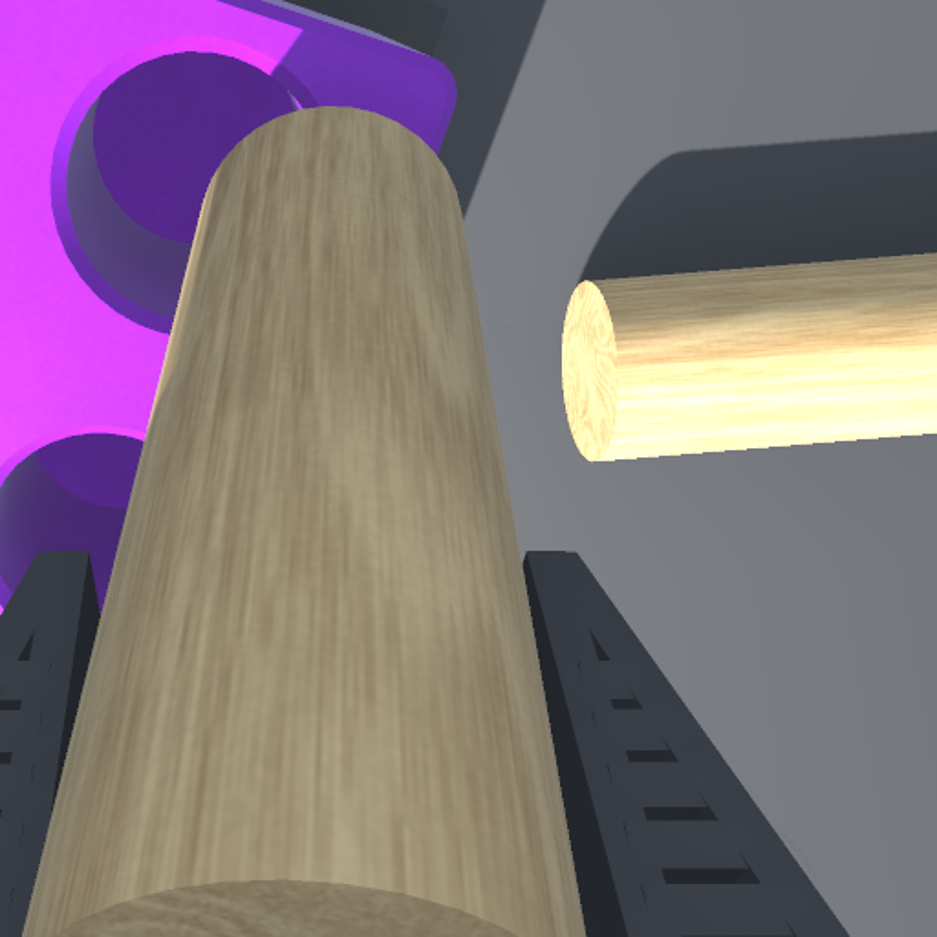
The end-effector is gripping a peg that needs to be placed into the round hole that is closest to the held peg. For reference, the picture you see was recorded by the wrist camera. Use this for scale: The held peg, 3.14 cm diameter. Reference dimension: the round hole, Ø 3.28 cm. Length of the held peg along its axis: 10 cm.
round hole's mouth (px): (198, 195)
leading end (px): (329, 238)
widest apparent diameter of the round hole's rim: 272 px
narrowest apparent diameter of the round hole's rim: 263 px
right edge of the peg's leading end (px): (461, 243)
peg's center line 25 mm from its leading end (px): (325, 343)
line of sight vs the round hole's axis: 10 degrees
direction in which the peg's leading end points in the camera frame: [0.06, -0.64, 0.77]
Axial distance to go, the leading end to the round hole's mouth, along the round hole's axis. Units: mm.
Hard to tell when looking along the axis: roughly 0 to 16 mm. A side view would settle it.
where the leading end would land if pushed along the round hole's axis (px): (322, 223)
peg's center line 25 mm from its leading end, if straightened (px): (356, 294)
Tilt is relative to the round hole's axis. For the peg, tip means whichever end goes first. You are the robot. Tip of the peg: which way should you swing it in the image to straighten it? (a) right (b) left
b
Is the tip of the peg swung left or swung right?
It's swung right.
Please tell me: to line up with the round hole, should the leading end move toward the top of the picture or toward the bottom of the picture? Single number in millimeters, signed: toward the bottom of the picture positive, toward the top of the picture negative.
-3.6
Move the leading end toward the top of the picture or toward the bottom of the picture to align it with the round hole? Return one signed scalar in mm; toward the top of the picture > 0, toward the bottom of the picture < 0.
3.6
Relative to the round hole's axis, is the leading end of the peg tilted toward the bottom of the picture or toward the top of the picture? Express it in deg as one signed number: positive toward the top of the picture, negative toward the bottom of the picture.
12
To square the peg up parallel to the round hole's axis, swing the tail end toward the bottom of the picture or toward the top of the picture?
up
